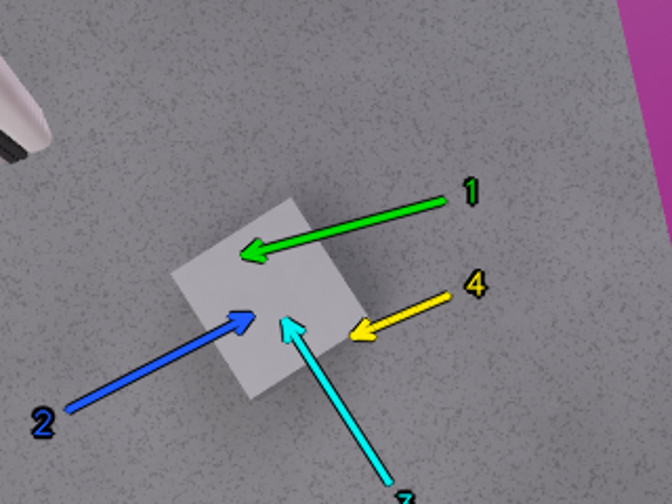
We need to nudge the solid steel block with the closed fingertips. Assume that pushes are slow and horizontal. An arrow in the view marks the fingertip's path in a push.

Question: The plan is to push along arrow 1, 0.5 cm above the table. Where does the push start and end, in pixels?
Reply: From (442, 200) to (244, 255)

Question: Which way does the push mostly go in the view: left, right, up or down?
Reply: left

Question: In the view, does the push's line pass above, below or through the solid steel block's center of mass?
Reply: Above it

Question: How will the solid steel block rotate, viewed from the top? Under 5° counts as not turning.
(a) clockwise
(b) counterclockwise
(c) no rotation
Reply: b
